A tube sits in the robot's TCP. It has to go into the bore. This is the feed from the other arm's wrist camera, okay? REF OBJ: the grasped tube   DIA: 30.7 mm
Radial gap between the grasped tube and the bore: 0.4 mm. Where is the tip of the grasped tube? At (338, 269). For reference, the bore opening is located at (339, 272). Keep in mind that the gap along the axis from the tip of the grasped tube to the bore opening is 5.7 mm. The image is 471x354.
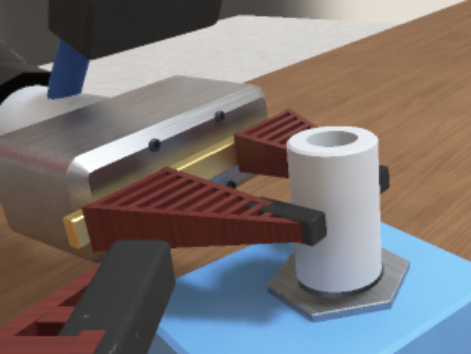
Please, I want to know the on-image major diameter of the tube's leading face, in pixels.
85 px

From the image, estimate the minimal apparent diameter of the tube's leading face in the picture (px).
42 px

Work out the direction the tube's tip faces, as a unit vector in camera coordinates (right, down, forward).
[0.03, 0.95, 0.32]

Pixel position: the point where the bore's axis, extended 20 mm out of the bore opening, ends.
(335, 224)

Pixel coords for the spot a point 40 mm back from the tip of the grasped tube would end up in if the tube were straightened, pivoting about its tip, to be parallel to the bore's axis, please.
(329, 166)

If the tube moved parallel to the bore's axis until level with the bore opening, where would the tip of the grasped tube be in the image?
(340, 282)

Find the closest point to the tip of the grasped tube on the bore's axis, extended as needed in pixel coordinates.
(338, 258)

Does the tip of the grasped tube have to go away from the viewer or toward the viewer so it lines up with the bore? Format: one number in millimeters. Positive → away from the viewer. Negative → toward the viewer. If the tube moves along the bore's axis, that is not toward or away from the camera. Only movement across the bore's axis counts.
+7.4

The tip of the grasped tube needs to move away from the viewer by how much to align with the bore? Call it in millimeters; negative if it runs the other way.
+7.4

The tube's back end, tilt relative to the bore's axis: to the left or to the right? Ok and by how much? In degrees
Right, 2°

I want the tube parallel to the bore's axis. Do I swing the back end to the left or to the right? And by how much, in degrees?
Left, 2°

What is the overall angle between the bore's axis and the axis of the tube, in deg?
3°
